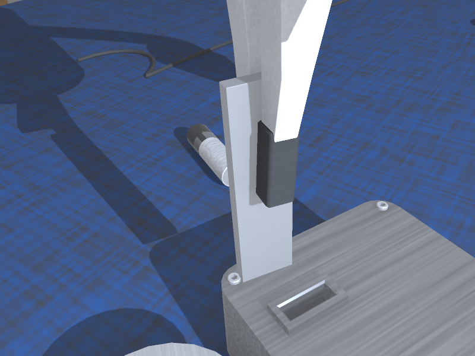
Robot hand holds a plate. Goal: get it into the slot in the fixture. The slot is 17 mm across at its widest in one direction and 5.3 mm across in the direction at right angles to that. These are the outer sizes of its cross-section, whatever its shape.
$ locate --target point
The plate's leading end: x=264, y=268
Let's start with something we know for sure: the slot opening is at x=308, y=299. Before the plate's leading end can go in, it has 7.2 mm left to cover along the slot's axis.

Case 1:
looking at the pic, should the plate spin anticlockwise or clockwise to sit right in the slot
anticlockwise

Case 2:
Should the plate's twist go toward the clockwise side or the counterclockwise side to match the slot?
counterclockwise

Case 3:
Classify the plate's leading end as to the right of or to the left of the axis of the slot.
left

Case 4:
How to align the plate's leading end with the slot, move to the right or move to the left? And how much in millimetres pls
right, 13.1 mm

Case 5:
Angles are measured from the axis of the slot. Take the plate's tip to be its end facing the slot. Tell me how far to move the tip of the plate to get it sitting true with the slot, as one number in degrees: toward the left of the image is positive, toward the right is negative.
2°

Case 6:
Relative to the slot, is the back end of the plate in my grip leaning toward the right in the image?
No

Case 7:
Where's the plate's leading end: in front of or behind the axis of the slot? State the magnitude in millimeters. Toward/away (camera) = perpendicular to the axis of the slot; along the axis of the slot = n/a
behind, 4.5 mm

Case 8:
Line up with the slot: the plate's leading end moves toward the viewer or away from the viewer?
toward

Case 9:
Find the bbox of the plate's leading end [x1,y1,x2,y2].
[237, 255, 292, 282]

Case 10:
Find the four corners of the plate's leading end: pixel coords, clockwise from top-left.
x=237, y=272, x=285, y=255, x=292, y=264, x=243, y=282

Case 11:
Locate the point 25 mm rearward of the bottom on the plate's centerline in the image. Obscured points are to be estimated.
x=261, y=203

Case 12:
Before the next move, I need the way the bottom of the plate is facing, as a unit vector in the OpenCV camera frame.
[0.06, 0.81, 0.58]

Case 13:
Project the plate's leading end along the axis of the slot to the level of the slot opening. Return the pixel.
x=264, y=285

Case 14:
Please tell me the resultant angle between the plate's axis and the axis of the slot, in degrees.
2 degrees
